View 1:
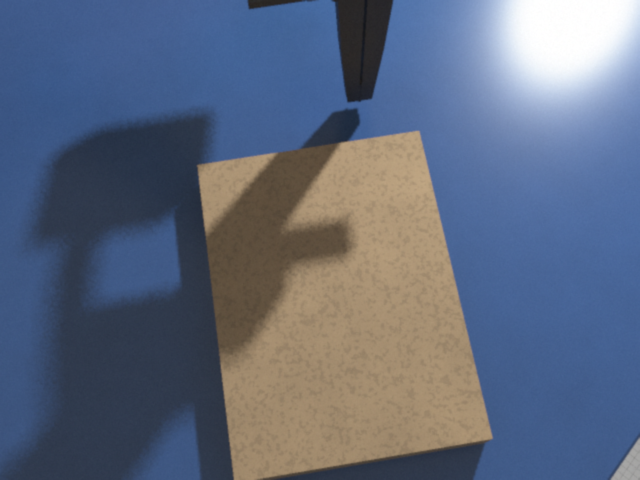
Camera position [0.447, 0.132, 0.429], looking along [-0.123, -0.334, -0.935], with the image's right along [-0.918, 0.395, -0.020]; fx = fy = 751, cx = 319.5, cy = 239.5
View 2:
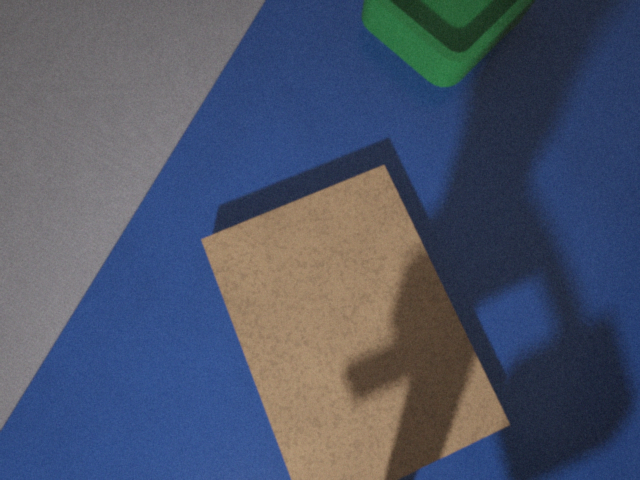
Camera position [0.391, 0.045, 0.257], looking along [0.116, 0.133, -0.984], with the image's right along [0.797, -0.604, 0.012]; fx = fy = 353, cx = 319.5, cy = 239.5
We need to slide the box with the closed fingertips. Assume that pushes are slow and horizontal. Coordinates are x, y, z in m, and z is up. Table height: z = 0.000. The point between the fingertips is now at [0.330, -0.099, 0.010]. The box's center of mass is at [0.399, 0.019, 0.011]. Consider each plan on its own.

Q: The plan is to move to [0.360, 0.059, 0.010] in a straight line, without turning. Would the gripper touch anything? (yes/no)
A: yes

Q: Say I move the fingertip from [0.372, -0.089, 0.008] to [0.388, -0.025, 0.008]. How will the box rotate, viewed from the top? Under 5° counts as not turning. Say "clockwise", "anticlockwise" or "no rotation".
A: no rotation

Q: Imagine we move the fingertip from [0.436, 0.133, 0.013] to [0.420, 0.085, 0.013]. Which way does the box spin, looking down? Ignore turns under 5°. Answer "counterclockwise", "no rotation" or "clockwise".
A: no rotation

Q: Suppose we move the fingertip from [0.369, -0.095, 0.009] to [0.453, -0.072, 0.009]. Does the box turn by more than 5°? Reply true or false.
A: true

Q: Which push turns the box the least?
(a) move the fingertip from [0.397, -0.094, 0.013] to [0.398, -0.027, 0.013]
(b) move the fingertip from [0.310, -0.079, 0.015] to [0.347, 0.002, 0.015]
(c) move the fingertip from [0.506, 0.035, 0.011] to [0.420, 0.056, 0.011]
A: (a)

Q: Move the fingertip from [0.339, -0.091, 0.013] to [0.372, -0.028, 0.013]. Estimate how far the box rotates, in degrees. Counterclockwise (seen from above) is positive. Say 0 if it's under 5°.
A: 0

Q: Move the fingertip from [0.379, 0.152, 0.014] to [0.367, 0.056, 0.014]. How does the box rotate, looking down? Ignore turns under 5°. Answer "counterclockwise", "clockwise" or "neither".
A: counterclockwise

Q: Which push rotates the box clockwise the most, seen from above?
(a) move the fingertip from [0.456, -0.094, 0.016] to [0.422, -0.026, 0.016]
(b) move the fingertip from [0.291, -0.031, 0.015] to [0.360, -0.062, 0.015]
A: (a)

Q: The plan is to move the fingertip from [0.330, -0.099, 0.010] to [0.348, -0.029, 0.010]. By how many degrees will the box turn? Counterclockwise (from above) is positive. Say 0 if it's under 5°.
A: -6
